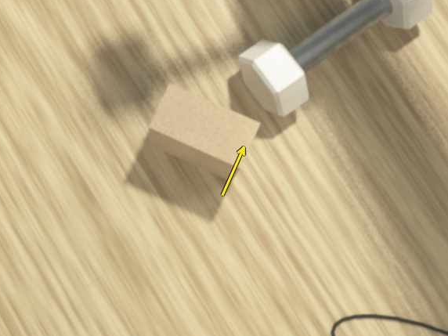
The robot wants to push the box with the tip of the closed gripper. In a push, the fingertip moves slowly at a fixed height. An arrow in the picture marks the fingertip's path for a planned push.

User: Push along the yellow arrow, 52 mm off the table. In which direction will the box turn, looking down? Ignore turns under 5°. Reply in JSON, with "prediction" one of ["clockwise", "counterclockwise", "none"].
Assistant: {"prediction": "counterclockwise"}
